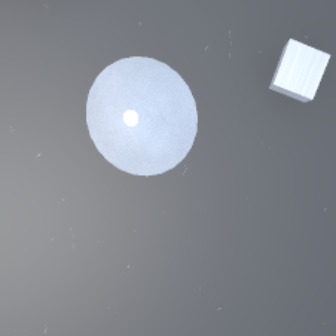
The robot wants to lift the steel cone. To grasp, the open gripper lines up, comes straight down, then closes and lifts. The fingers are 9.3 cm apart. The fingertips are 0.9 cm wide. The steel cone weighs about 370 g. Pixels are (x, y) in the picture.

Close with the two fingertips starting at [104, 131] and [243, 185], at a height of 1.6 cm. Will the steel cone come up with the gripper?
No.
